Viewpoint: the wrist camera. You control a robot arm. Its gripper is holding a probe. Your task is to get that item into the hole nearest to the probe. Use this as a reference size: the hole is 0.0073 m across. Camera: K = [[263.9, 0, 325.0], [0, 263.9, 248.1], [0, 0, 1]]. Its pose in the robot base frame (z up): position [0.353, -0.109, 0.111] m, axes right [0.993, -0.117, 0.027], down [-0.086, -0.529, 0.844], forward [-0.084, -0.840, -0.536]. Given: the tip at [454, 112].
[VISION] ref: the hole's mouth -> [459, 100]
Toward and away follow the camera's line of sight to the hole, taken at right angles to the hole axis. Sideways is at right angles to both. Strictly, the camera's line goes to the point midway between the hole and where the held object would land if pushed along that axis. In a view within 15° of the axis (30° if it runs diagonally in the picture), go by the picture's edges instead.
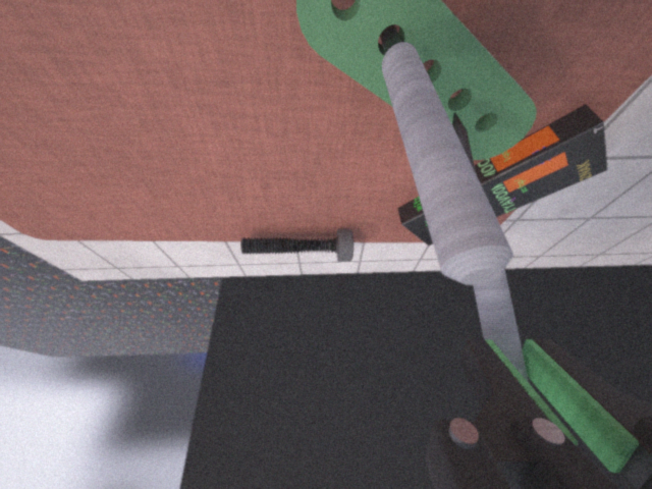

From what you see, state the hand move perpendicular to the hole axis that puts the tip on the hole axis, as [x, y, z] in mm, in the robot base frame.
[3.6, -0.2, 0.0]
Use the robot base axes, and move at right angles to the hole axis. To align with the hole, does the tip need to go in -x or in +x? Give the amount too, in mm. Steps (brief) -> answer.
Move right ≈ 2.8 mm, along [0.80, 0.60, 0.00]
Move away from the camera ≈ 2.3 mm, along [0.60, -0.80, 0.00]
x: 2.8 × 0.8 + 2.3 × 0.6 = 3.6 mm
Final answer: +x, 3.6 mm
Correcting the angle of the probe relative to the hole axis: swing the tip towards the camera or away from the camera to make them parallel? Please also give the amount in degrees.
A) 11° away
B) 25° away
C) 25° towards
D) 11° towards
B
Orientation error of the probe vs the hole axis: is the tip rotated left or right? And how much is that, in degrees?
right, 13°
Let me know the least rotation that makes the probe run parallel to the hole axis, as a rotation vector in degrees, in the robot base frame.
[-27, -4, 0]
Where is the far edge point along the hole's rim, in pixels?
[463, 107]
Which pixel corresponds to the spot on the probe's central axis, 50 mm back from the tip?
[487, 270]
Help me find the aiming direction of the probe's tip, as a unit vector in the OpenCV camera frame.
[-0.14, -0.98, 0.10]
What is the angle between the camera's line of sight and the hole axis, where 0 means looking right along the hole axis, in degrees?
37°
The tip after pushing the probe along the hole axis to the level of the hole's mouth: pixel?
[448, 100]
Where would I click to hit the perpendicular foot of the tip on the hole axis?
[466, 111]
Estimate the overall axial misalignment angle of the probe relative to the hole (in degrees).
27°
